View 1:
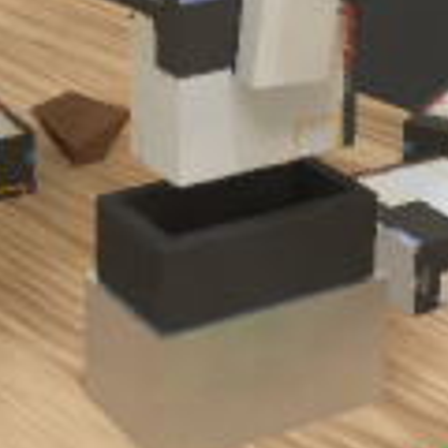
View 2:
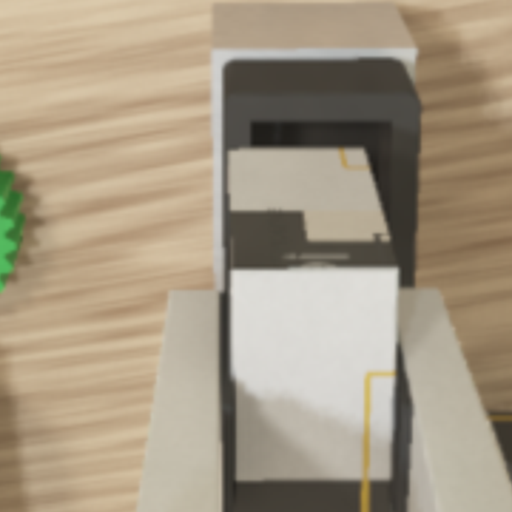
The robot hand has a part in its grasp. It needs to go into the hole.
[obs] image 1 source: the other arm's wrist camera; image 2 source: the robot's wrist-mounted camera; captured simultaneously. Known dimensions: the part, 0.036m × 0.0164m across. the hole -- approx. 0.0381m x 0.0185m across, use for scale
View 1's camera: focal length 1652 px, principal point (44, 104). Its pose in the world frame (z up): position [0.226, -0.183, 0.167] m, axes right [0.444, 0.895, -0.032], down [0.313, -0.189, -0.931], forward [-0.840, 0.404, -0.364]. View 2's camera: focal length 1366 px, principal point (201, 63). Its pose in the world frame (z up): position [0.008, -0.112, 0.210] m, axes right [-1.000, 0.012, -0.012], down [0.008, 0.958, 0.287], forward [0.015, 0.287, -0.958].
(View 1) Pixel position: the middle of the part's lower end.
(243, 150)

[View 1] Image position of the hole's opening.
(235, 195)

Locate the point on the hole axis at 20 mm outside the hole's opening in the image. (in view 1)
(236, 91)

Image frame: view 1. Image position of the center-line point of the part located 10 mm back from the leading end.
(243, 97)

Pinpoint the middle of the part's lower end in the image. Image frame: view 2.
(295, 282)

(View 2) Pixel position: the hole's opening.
(319, 255)

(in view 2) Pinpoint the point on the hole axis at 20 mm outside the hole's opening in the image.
(331, 325)

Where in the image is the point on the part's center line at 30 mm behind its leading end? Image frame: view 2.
(310, 408)

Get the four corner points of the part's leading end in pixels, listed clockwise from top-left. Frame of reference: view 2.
(229, 149), (363, 148), (357, 408), (231, 409)

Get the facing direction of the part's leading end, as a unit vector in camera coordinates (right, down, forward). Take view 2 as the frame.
[0.01, -0.29, 0.96]

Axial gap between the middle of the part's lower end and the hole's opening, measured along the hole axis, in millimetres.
10.3 mm

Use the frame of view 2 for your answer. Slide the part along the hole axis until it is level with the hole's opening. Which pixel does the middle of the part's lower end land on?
(291, 248)

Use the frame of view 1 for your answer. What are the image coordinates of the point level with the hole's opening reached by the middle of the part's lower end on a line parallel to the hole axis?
(242, 203)

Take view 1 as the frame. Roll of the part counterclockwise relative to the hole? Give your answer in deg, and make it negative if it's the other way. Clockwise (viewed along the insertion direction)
0

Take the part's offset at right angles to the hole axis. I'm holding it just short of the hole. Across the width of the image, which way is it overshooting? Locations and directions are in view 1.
To the right.

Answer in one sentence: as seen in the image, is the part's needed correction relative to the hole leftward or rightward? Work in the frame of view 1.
Its needed correction is leftward.

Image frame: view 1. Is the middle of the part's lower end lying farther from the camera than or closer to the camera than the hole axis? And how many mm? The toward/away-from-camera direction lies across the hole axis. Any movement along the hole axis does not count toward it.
closer, 3.8 mm

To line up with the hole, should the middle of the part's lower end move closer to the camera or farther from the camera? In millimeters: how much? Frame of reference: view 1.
farther, 3.8 mm
